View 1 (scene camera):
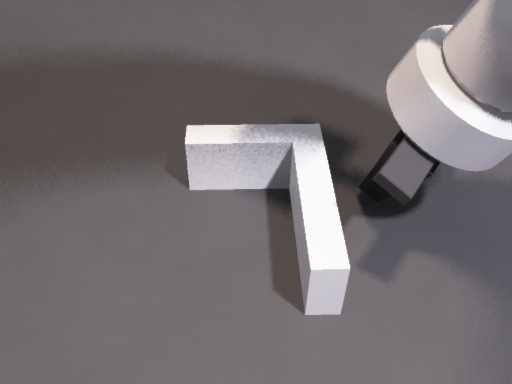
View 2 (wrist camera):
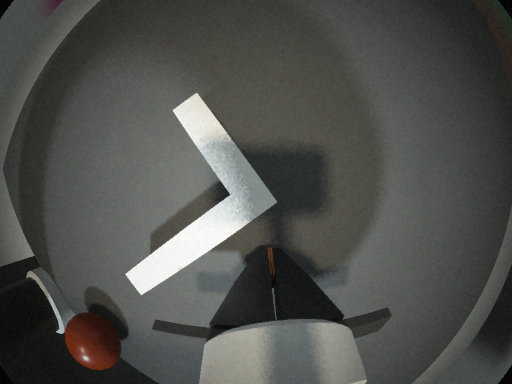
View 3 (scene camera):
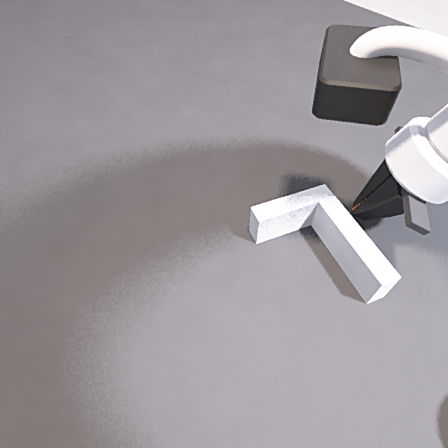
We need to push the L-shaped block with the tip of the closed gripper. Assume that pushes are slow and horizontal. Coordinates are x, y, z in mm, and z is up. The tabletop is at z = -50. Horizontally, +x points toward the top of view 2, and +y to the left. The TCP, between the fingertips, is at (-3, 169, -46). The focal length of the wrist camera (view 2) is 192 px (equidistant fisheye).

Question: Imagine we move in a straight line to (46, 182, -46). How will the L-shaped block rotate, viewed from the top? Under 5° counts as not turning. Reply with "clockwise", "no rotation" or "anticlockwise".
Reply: anticlockwise
